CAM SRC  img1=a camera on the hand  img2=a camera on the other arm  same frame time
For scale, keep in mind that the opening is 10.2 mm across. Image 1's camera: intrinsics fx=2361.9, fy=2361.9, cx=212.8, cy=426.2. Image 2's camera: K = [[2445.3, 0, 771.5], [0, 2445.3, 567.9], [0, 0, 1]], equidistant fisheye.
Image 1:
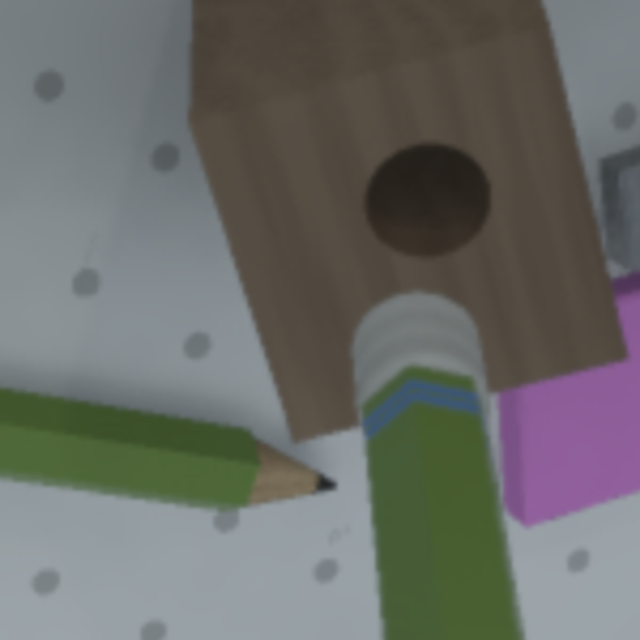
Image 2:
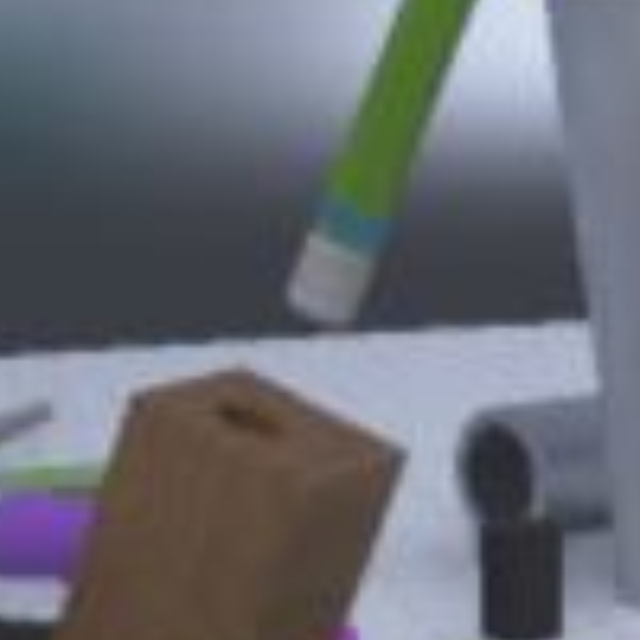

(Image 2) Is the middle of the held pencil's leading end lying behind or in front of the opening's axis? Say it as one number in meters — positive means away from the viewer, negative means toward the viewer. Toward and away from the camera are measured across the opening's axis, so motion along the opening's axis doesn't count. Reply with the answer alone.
0.0012

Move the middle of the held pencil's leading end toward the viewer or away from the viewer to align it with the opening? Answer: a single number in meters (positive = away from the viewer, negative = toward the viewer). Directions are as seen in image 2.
-0.0012

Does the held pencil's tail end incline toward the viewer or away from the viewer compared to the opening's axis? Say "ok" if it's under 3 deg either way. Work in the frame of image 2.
ok

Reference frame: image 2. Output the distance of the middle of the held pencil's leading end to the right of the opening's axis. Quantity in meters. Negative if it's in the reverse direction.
0.0038

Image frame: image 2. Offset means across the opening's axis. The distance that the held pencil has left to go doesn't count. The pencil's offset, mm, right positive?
3.8 mm

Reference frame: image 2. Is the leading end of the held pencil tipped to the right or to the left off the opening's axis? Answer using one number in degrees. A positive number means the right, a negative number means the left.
-1
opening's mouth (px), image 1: (427, 201)
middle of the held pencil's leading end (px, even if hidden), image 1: (415, 341)
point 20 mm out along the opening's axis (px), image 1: (448, 320)
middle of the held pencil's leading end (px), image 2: (317, 313)
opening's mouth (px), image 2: (249, 420)
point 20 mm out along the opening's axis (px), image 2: (297, 286)
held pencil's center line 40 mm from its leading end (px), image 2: (424, 38)
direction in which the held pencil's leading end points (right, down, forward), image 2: [-0.39, 0.88, 0.27]
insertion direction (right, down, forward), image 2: [-0.38, 0.88, 0.29]
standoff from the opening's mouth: 0.0171 m
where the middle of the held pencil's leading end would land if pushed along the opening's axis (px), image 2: (276, 427)
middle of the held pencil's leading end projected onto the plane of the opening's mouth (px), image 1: (400, 238)
